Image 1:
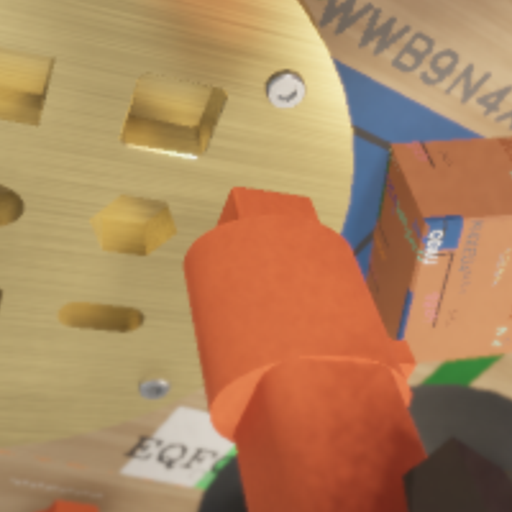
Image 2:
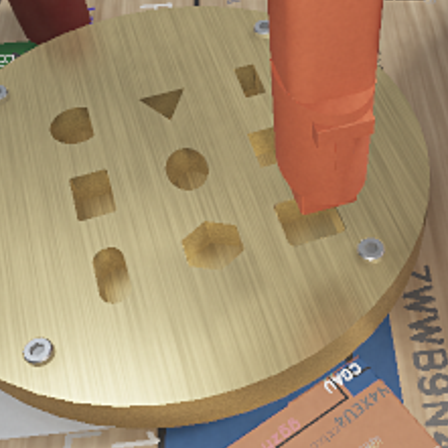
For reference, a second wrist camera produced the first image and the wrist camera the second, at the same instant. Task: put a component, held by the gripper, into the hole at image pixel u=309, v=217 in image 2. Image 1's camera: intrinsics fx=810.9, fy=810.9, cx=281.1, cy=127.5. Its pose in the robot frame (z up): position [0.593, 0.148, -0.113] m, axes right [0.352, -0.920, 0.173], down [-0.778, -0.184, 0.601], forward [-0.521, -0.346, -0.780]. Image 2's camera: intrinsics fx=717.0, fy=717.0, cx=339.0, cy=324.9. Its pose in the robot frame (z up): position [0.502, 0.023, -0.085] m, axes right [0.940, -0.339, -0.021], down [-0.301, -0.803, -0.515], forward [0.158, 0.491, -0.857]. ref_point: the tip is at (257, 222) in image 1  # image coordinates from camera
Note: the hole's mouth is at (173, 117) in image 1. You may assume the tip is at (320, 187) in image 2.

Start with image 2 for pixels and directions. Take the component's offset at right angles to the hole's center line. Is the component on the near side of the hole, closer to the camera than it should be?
Yes
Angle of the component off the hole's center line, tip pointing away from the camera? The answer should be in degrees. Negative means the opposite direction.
1.2
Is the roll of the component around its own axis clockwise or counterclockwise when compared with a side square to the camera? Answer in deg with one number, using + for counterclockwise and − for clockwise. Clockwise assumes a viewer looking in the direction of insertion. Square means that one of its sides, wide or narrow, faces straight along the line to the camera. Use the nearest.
20.1
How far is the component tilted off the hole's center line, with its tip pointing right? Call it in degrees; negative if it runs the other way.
-3.2
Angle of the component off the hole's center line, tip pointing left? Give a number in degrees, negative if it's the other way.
3.2
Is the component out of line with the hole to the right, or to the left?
right
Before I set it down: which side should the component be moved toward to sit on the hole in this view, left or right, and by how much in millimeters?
Left, 2.7 millimeters
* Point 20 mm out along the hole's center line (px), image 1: (184, 212)
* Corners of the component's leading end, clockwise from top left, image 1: (232, 185), (309, 196), (281, 256), (207, 248)
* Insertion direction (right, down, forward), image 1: [-0.17, -0.60, 0.78]
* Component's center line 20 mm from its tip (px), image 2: (321, 107)
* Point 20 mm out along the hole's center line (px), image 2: (303, 151)
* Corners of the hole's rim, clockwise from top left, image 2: (273, 204), (326, 188), (346, 230), (290, 246)
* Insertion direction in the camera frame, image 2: [0.02, 0.52, 0.86]
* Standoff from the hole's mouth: 19.9 mm
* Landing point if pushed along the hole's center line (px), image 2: (324, 250)
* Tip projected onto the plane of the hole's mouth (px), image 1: (237, 130)
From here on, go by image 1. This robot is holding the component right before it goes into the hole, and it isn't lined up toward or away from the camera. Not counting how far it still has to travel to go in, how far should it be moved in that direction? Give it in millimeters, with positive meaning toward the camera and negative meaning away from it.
+4.2 mm
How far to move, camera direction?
4.2 mm toward the camera.
